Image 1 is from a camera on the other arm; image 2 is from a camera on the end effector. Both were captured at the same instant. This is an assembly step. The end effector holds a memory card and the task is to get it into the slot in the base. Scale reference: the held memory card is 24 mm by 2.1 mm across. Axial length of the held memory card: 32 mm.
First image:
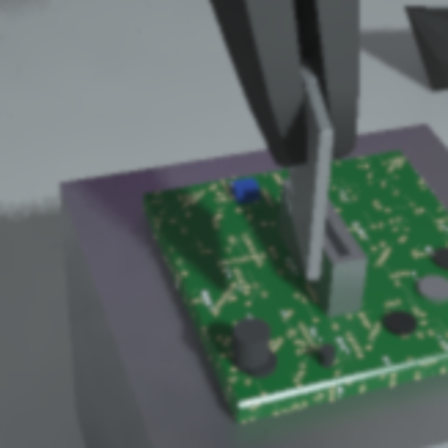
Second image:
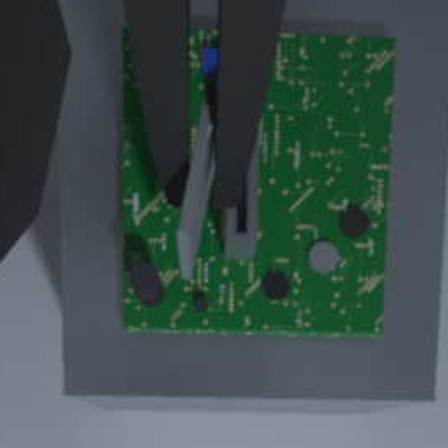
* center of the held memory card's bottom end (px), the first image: [302, 238]
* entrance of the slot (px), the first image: [322, 217]
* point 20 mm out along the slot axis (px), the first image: [330, 135]
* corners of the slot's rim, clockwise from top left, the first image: [295, 185], [306, 183], [351, 252], [340, 255]
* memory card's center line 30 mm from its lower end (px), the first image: [313, 103]
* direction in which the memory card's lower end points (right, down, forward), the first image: [-0.07, 0.80, 0.59]
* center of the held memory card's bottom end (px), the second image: [198, 223]
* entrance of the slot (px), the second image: [242, 174]
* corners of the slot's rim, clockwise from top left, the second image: [238, 114], [249, 115], [247, 231], [236, 231]
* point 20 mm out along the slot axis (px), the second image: [249, 132]
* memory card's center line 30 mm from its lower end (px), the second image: [197, 164]
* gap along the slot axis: 6.4 mm
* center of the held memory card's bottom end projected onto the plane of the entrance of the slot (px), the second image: [198, 232]
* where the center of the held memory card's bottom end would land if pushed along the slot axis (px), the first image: [300, 264]
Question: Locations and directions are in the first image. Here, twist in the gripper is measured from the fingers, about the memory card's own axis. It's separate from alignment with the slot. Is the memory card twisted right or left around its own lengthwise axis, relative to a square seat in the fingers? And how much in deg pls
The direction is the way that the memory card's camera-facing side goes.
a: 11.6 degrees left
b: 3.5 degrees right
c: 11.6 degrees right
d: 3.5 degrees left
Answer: a
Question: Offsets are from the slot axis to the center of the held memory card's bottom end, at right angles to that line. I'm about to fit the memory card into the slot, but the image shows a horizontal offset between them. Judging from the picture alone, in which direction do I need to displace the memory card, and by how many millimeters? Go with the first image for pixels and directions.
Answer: Right, 3.6 mm.
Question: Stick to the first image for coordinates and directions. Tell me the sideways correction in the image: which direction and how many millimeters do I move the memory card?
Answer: Right, 3.6 mm
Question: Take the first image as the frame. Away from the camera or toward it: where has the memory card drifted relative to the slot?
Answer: Toward it
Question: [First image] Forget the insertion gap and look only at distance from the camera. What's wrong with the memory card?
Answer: Too close to the camera.
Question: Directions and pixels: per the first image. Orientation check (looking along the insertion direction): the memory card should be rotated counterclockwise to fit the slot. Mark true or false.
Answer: True
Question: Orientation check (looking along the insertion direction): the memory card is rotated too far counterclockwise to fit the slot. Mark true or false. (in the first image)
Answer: False
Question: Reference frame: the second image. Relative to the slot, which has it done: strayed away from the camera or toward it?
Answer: toward
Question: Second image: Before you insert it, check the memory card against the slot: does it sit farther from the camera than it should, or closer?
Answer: Closer
